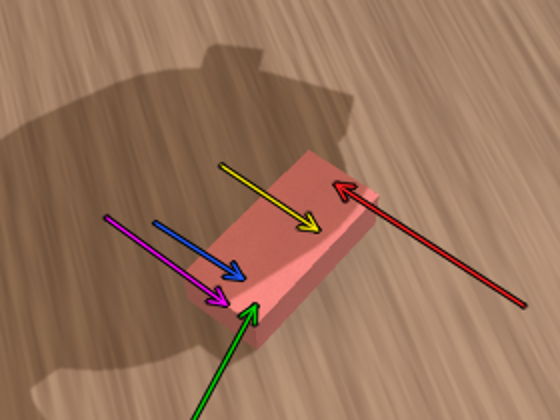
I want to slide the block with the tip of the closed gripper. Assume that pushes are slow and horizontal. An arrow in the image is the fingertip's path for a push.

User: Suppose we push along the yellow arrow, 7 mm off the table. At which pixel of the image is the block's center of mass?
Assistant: (283, 247)

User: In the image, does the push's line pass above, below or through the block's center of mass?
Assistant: Above it

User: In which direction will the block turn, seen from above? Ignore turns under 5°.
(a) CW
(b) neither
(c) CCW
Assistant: a
